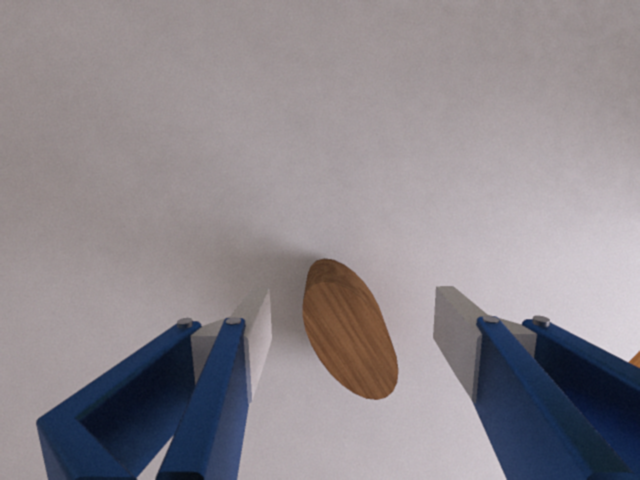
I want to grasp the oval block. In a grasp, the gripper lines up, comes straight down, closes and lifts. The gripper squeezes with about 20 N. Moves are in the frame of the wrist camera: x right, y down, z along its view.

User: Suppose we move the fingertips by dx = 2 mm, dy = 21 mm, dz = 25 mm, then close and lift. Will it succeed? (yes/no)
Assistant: no

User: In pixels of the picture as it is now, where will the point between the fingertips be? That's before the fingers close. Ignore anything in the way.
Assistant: (352, 345)

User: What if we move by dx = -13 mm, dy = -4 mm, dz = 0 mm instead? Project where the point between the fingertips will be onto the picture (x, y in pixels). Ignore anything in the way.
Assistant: (320, 303)

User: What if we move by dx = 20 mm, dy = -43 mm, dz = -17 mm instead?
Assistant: (409, 206)

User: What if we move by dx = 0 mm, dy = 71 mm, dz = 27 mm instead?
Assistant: (347, 446)
